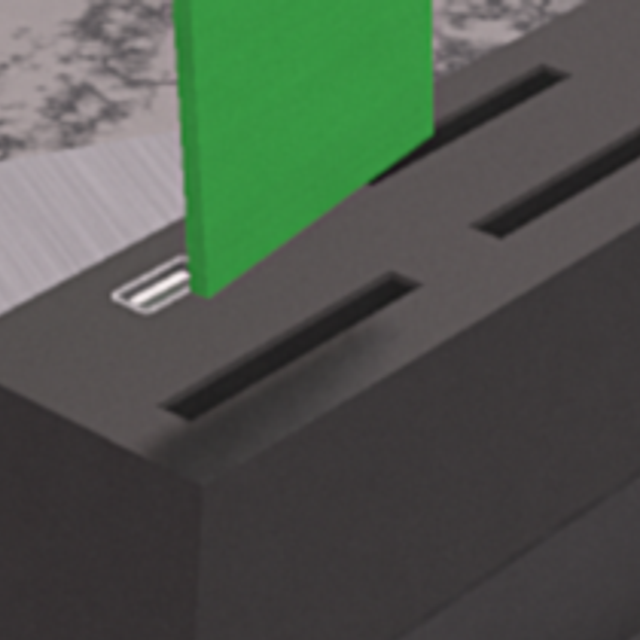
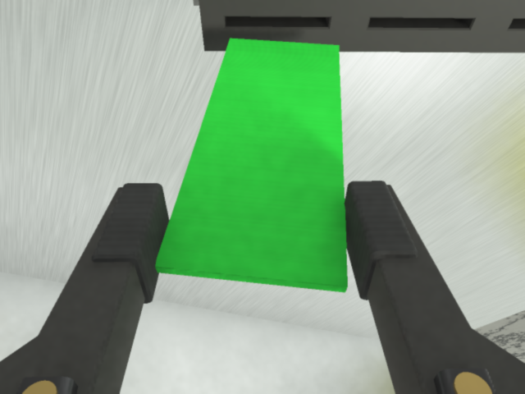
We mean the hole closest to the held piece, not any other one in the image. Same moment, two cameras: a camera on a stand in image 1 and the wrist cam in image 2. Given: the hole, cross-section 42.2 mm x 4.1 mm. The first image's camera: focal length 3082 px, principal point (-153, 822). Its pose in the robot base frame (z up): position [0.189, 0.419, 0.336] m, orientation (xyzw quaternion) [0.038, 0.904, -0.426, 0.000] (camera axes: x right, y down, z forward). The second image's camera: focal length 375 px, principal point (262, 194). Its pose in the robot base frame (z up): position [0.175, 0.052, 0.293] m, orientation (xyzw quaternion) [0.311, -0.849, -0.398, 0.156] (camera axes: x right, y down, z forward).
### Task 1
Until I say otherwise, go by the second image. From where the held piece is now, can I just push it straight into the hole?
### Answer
Not yet. Tilt the held piece's rear end 7 deg right, pivoting on its tip. Move the held piece 1.8 mm left. Then push it straight in.
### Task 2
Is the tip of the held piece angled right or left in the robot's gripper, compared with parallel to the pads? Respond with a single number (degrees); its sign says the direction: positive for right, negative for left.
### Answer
8
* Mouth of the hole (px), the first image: (293, 343)
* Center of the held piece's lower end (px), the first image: (313, 212)
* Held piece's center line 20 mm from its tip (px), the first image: (309, 61)
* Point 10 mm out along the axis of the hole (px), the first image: (298, 269)
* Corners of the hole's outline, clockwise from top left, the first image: (162, 405), (391, 273), (417, 284), (189, 418)
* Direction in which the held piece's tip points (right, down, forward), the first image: [0.13, 0.71, 0.69]
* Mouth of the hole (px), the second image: (277, 22)
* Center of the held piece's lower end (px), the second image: (283, 44)
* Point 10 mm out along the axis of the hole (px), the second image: (278, 35)
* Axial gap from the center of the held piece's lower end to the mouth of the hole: 16.9 mm
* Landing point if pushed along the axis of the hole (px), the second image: (281, 23)
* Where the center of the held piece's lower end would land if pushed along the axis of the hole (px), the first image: (304, 338)
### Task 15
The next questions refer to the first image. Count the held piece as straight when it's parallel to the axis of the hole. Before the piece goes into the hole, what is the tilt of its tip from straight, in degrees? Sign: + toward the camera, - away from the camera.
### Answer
-6°
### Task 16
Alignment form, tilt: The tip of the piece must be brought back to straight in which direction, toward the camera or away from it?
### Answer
The tip must be brought back 6° toward the camera.
